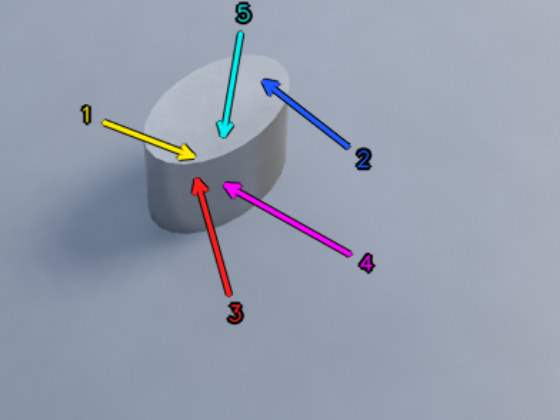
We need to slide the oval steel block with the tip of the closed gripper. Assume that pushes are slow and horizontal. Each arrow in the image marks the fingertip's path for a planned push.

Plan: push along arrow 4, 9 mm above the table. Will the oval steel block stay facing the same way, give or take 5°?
No
